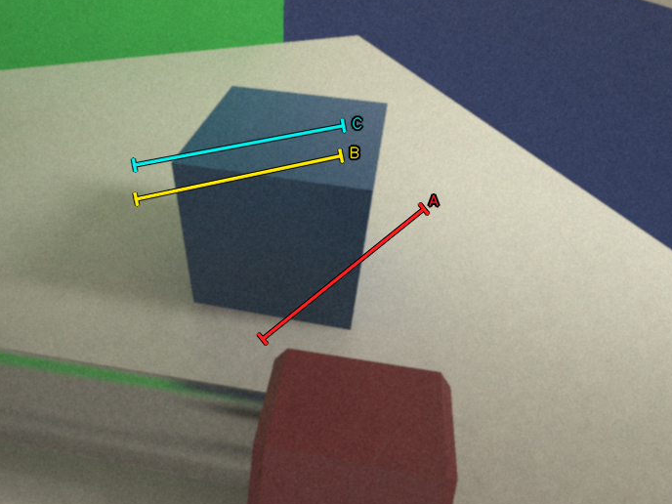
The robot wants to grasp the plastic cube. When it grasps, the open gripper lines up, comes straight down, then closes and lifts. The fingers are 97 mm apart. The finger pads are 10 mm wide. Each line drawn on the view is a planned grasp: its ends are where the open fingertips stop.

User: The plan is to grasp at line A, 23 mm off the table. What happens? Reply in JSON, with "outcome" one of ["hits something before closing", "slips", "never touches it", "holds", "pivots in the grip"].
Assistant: {"outcome": "slips"}
